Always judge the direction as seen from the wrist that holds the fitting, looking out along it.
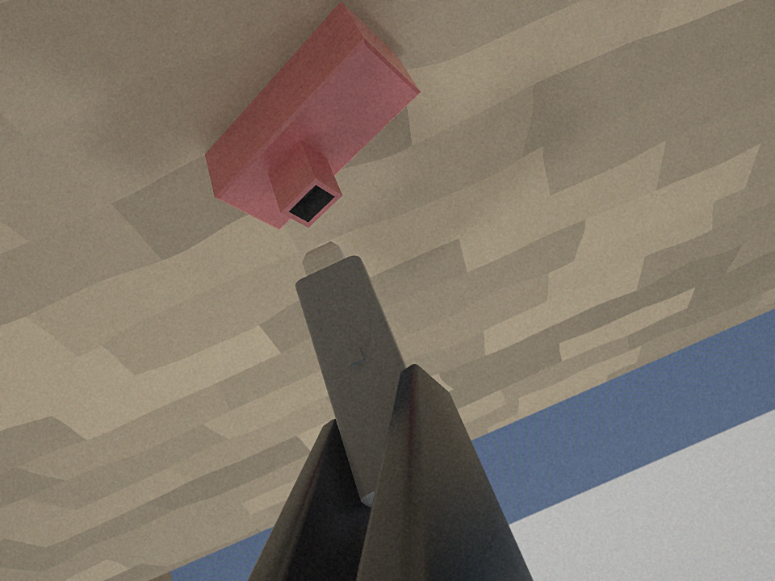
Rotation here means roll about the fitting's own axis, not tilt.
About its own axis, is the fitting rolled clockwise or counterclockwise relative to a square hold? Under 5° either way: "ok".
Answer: Clockwise
